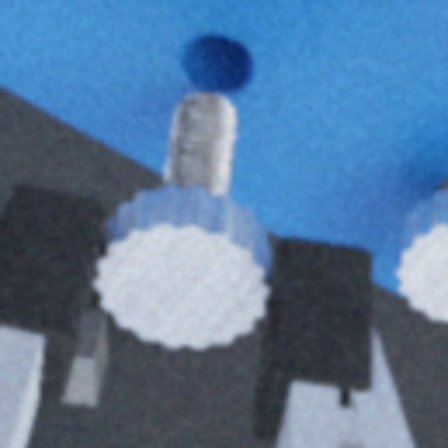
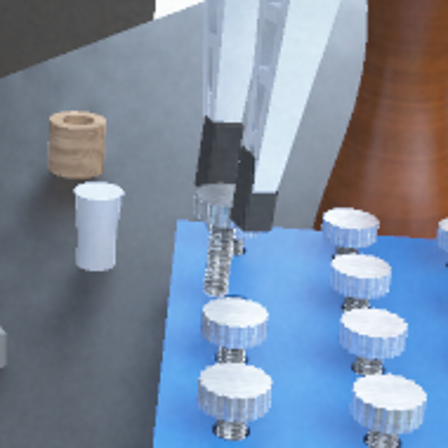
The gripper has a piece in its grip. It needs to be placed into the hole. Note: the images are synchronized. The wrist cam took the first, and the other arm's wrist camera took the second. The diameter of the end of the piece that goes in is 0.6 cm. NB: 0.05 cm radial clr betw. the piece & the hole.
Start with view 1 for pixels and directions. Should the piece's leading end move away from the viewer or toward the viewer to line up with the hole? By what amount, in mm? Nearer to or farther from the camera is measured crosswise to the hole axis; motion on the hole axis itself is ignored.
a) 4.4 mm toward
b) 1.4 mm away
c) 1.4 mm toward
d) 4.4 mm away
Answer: a

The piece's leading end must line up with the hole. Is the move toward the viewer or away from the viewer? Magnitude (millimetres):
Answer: 4.4 mm toward

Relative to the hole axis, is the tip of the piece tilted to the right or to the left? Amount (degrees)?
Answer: 2° left

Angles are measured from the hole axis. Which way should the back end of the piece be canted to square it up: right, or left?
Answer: It should be canted left.

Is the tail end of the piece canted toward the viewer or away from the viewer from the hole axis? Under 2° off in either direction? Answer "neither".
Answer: neither

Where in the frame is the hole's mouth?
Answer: [215, 66]

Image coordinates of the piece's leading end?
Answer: [205, 114]

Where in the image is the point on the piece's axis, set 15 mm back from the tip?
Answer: [192, 212]

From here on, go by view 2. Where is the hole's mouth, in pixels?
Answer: [231, 299]

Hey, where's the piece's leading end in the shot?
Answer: [215, 292]

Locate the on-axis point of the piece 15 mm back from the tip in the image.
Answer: [221, 235]

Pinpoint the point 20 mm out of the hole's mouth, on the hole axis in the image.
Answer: [238, 222]

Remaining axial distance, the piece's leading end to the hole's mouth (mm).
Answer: 2.3 mm

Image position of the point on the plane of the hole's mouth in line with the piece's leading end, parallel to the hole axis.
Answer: [214, 300]

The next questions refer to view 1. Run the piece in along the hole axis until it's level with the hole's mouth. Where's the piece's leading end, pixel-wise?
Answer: [208, 101]

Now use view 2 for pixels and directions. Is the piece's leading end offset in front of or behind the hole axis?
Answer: in front

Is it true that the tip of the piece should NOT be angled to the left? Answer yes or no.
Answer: yes

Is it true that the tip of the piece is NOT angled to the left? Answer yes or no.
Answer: no
